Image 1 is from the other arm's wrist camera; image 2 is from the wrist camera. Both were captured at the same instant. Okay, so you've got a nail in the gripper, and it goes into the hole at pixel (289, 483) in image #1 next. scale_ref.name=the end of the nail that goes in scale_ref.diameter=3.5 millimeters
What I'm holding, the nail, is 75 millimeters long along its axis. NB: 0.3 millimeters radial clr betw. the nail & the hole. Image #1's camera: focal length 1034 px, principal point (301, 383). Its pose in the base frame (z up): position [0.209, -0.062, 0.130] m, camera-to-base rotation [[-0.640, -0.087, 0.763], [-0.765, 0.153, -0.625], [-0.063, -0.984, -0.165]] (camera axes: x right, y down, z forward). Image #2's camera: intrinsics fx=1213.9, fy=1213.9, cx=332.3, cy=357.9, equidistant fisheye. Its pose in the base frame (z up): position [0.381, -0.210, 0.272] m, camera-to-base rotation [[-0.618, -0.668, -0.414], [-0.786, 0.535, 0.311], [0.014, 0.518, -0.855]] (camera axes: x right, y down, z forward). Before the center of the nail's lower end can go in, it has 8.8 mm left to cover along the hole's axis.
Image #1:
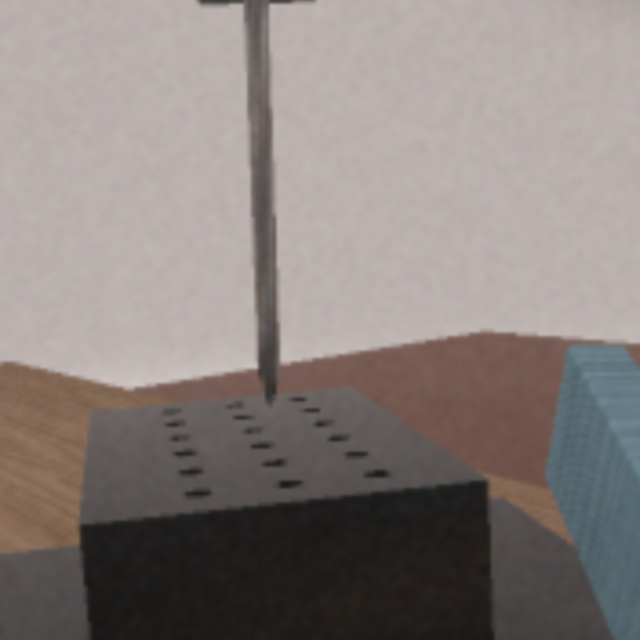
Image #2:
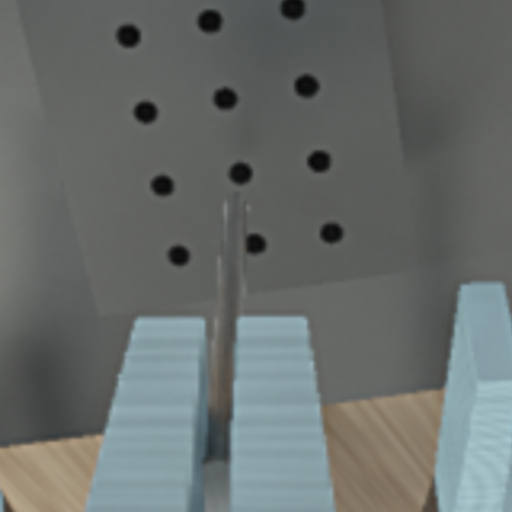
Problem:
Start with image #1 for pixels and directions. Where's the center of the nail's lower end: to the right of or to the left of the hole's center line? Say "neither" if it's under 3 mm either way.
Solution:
neither
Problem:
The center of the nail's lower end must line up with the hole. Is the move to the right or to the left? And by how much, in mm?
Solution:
right, 2.0 mm
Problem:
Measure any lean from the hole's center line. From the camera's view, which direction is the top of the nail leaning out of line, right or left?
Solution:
Right
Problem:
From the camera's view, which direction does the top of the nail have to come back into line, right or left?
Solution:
Left
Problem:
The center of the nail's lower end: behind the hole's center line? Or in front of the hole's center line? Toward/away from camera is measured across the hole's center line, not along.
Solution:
behind
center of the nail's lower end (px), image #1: (270, 406)
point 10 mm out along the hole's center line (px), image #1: (284, 414)
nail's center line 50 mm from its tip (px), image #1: (258, 65)
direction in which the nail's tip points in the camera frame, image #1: [0.03, 0.99, 0.16]
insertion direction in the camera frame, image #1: [0.06, 0.98, 0.16]
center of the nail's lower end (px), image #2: (236, 193)
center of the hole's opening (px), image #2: (254, 244)
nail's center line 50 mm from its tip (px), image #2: (226, 363)
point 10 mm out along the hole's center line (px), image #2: (252, 272)
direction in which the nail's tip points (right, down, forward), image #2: [-0.05, -0.52, 0.86]
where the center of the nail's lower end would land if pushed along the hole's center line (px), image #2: (239, 171)
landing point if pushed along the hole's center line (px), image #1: (274, 462)
